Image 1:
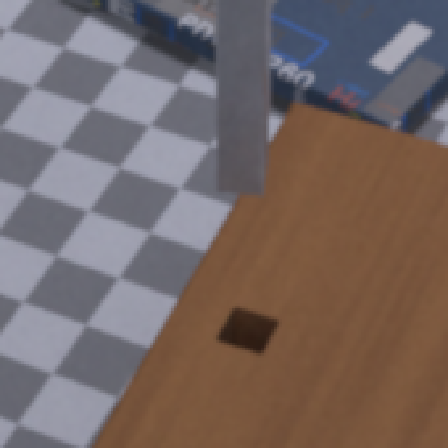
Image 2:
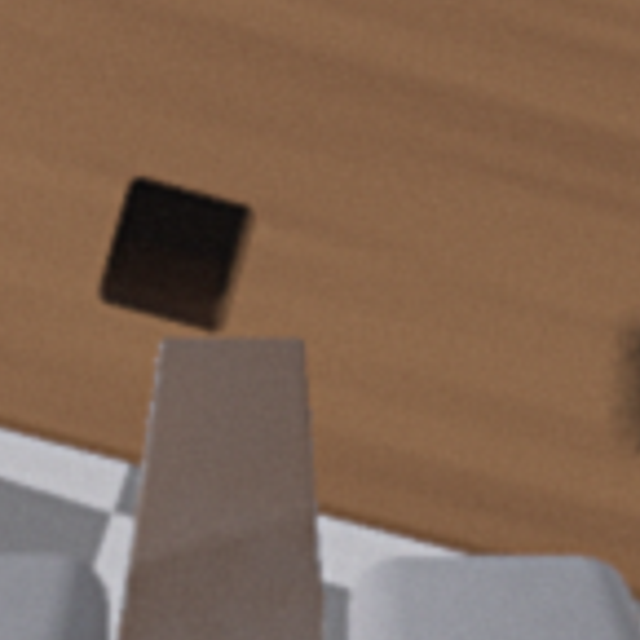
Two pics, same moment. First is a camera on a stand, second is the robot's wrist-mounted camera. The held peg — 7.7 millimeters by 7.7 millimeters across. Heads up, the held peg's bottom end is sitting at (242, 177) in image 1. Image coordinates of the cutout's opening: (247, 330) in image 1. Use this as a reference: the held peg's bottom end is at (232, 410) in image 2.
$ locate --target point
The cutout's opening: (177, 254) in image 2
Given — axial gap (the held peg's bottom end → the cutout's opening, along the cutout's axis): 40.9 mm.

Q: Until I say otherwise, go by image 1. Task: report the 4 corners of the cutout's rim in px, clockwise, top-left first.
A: (234, 305), (280, 320), (261, 355), (214, 340)
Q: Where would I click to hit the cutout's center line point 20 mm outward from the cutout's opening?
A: (249, 250)
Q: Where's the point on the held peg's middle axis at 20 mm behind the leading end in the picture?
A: (243, 85)
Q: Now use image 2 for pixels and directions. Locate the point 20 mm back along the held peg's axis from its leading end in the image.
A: (228, 506)
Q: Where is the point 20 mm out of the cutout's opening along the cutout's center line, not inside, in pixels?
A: (168, 314)
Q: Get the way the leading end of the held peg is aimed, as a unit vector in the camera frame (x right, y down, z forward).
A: [-0.04, -0.05, 1.00]
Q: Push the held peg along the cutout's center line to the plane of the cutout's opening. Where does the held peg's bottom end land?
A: (237, 269)
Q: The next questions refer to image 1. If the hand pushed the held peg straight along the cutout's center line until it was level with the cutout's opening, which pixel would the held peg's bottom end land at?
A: (239, 346)
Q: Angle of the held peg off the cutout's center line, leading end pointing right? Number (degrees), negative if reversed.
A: 0.0
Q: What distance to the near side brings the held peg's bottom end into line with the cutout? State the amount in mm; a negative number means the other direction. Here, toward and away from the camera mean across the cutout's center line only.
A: -3.8
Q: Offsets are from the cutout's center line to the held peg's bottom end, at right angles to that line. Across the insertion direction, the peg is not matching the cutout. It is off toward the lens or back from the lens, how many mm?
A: Toward the lens, 3.8 mm.
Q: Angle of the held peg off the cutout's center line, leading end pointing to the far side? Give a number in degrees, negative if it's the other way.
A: 0.0
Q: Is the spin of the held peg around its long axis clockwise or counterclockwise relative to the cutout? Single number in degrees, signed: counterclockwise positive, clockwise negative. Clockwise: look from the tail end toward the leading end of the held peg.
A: 15.3
